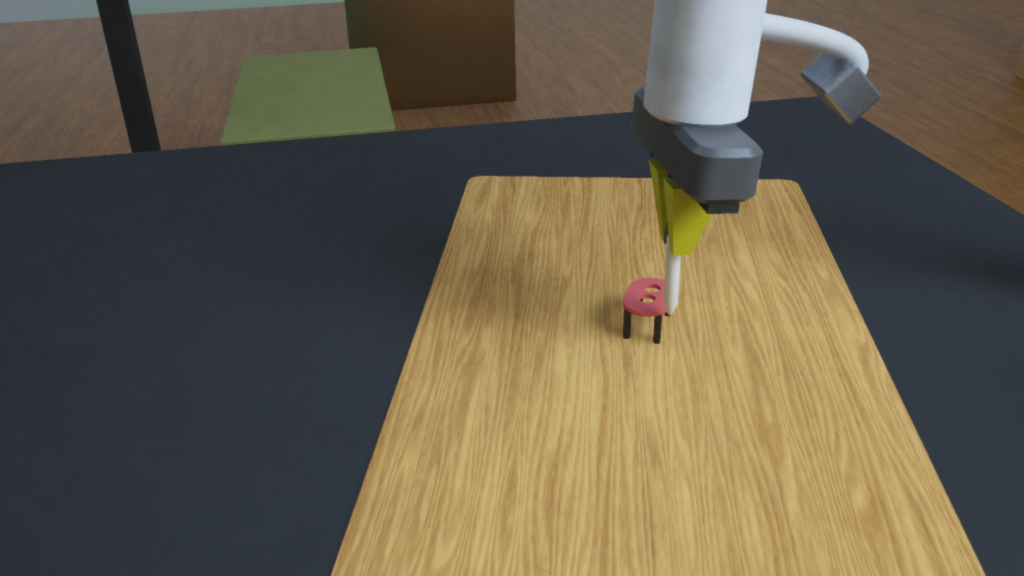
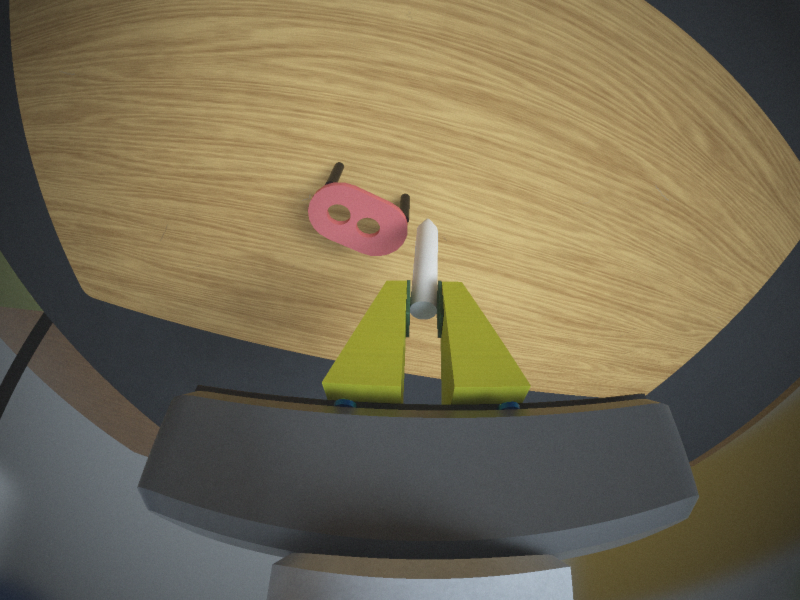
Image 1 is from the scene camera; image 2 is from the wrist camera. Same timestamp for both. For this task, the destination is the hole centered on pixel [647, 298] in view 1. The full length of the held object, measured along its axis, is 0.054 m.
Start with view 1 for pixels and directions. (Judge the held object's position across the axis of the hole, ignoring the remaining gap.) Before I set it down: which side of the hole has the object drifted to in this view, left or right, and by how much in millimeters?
Right, 15.0 millimeters
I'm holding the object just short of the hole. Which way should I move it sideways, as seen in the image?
Left.
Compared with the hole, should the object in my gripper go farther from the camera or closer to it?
It should go farther from the camera.
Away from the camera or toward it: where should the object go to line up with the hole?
Away from it
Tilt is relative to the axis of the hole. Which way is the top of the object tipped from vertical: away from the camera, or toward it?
away
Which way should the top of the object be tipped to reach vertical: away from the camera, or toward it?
toward
